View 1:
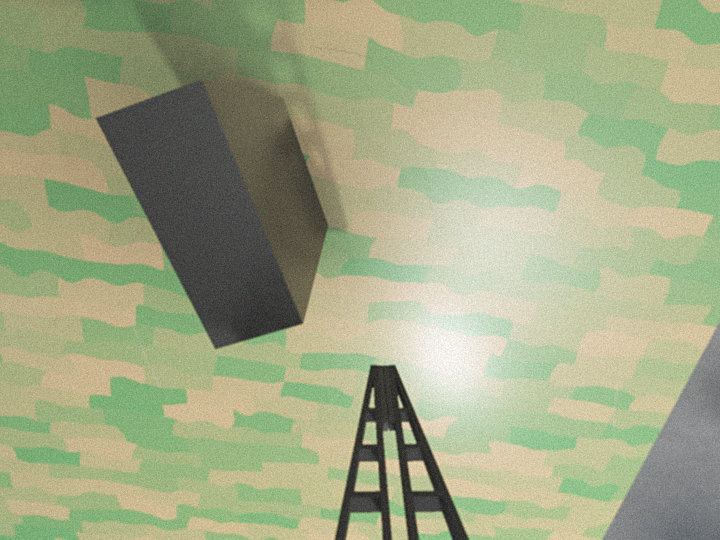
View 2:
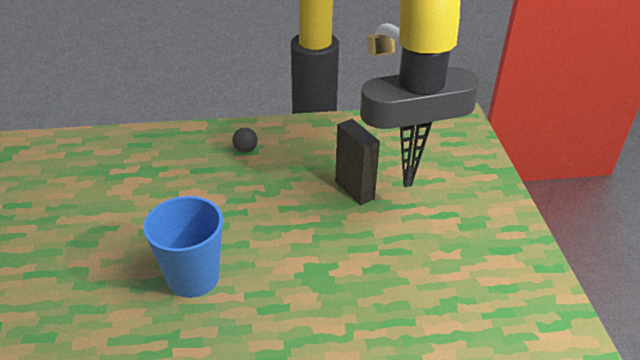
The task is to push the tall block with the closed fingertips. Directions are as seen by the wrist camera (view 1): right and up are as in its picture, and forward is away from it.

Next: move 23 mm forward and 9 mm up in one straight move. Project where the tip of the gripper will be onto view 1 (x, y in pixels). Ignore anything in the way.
(379, 337)

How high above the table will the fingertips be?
31 mm

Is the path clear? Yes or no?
Yes

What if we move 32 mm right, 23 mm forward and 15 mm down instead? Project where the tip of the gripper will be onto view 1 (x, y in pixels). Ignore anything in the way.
(450, 389)

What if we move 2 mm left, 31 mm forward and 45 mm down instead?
(375, 448)
